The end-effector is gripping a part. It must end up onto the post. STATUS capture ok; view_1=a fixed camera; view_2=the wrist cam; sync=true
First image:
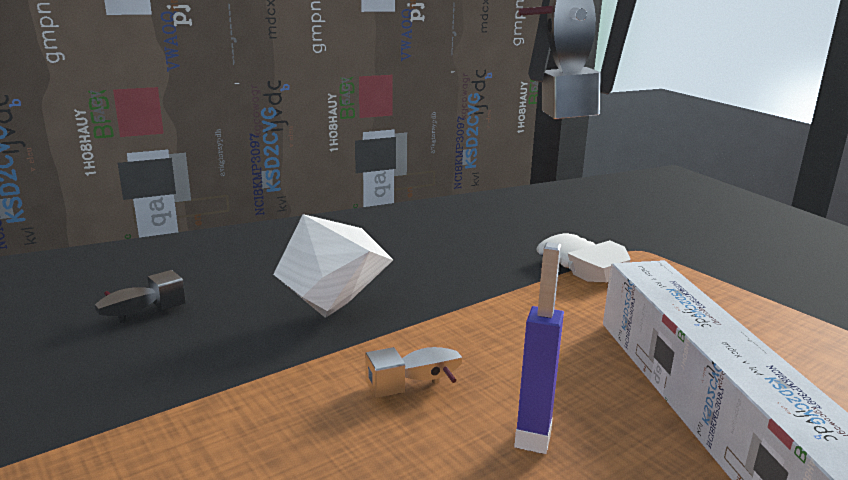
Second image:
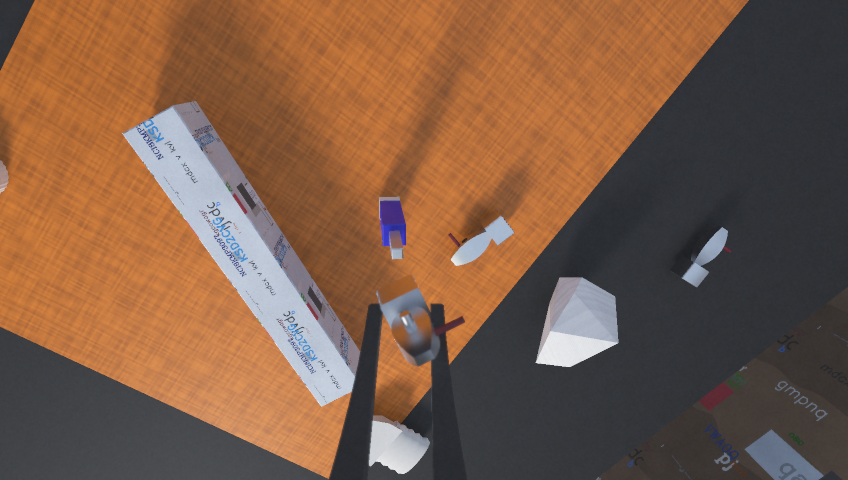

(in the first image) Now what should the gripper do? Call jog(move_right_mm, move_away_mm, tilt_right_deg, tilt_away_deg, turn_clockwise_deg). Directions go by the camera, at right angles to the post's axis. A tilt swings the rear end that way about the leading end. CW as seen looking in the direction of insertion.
jog(-1.3, 0.2, 5, 0, 23)
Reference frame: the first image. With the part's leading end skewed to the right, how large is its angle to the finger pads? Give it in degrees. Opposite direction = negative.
+12
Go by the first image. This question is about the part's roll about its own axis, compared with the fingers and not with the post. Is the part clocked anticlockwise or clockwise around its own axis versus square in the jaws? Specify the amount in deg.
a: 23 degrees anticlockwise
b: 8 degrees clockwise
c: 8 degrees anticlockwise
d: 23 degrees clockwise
a
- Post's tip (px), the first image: (552, 245)
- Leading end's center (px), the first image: (570, 112)
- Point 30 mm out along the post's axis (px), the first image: (561, 157)
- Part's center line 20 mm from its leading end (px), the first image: (570, 45)
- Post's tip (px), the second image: (397, 254)
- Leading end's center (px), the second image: (401, 297)
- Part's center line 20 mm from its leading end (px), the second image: (411, 324)
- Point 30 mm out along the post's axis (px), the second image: (402, 281)
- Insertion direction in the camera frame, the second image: [-0.11, -0.33, 0.94]
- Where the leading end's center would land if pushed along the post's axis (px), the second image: (394, 254)
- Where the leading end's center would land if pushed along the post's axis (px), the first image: (556, 245)
